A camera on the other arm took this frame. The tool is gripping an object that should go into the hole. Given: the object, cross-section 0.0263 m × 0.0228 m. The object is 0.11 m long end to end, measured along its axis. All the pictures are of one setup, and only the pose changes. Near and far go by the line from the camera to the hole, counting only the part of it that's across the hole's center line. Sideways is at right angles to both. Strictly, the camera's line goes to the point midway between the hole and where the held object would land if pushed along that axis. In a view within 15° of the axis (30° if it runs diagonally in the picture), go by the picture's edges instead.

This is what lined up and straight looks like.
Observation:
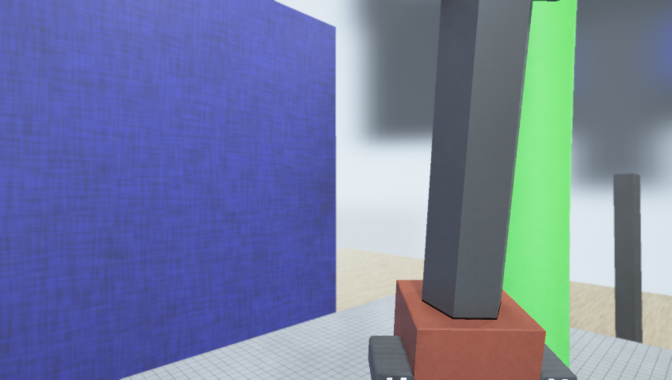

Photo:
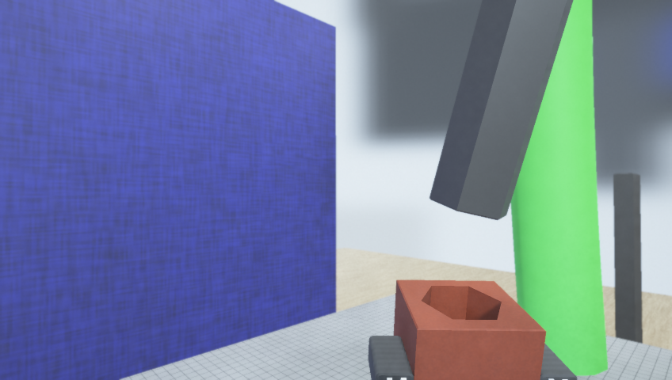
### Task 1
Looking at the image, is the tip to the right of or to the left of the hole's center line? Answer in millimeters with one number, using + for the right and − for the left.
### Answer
-0.6
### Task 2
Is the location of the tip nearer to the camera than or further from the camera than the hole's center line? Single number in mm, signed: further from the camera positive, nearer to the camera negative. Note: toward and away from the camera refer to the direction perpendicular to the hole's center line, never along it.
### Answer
8.5
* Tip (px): (467,208)
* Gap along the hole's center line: 29.5 mm

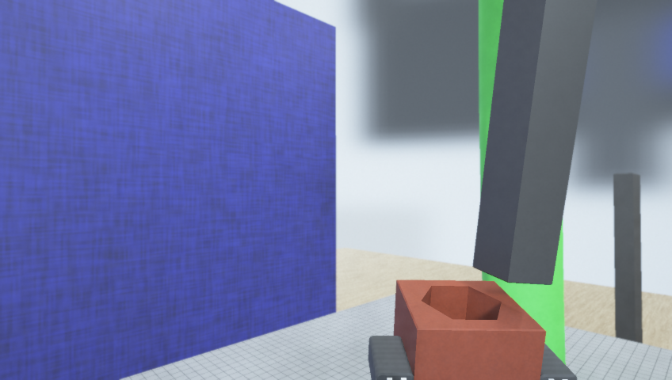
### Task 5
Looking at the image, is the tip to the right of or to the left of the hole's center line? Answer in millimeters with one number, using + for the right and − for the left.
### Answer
14.4
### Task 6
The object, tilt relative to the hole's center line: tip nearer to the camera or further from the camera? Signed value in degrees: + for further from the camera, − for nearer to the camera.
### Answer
-1
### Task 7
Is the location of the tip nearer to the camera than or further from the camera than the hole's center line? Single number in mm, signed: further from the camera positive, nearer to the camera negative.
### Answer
8.4
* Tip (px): (512,270)
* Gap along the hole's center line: 10.5 mm

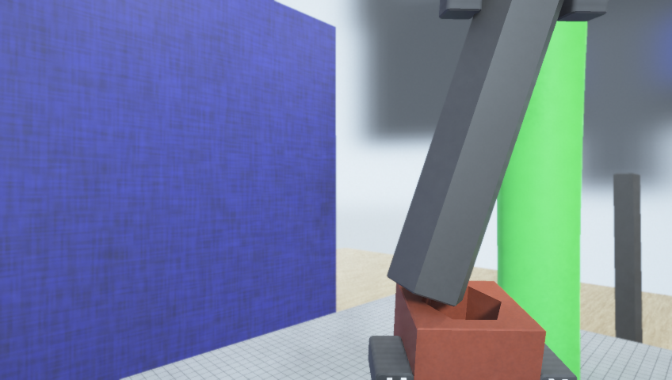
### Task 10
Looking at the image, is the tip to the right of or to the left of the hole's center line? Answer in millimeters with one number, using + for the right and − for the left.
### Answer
-11.9
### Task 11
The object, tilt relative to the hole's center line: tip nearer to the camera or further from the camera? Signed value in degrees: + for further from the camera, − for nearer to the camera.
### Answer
-14
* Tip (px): (424,289)
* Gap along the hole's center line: 3.8 mm

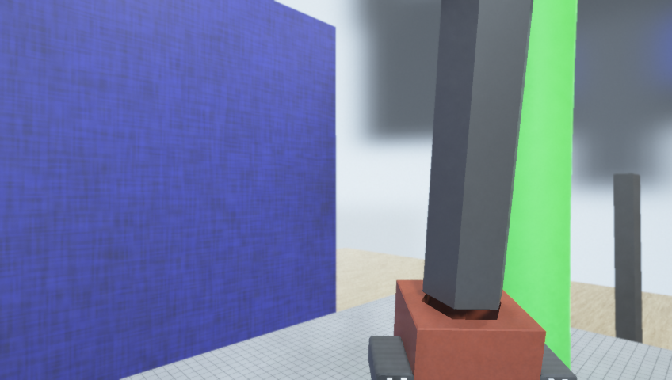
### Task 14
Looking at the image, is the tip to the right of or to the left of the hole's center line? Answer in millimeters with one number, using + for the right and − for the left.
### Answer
0.1
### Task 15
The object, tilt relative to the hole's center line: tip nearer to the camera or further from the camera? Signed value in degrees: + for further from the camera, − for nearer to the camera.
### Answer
0
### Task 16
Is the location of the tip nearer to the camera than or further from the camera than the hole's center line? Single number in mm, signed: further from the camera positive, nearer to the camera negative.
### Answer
0.0
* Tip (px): (462,293)
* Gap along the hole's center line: 2.8 mm
